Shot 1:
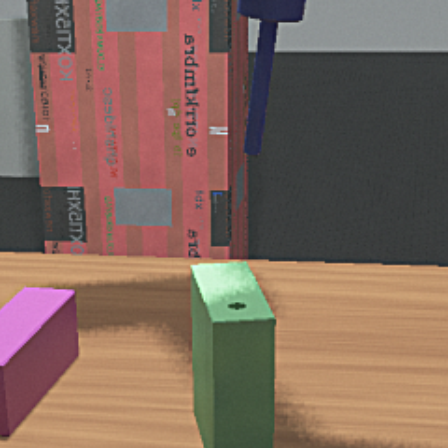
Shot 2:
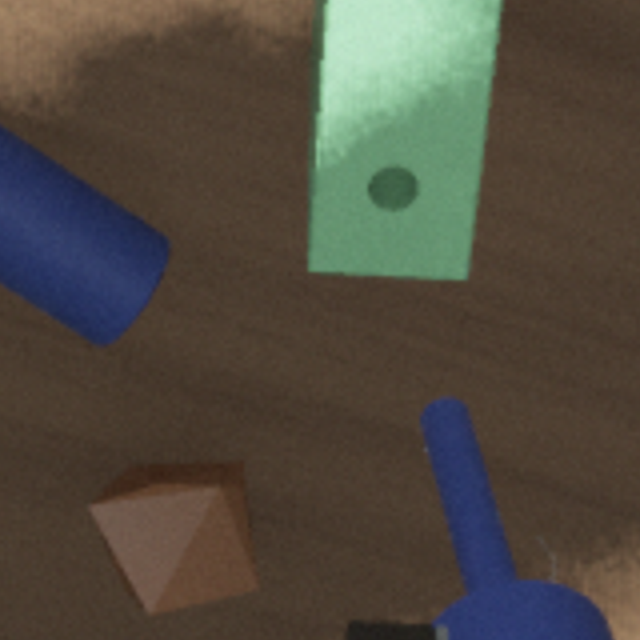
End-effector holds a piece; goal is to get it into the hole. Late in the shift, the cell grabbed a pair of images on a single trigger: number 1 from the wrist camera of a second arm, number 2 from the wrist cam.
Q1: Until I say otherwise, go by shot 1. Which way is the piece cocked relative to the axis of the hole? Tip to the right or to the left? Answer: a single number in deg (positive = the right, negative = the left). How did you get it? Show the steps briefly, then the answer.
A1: Tip at (251, 153)
30 mm back along its center line: (268, 24)
If it were straight, that would be at (252, 24)
The difference has a component of 16.4 px to the right
At about 4.3 px/mm, that's 16.4 / 4.3 = 3.8 mm
Its tail end leans asin(3.8 / 30) = 7° that way, so its tip points to the left
So: -7
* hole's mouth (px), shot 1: (237, 306)
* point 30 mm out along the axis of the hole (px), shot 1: (237, 191)
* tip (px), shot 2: (444, 416)
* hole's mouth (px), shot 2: (393, 188)
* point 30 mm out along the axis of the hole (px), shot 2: (400, 356)
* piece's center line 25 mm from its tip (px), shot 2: (496, 600)
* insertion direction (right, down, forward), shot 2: [0.02, -0.66, 0.75]
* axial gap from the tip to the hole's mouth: 39.1 mm
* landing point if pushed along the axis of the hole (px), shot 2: (430, 190)
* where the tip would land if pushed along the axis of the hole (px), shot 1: (250, 305)
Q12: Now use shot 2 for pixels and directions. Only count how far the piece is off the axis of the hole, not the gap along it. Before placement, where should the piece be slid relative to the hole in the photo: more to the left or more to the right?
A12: It should be slid more to the left.
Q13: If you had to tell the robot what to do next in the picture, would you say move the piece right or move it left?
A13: I'd say move it left.
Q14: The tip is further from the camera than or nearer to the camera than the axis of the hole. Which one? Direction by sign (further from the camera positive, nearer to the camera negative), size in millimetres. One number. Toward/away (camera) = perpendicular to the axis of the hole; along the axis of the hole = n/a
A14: 0.4
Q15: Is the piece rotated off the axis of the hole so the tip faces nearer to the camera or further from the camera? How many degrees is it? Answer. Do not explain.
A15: nearer, 1 degree
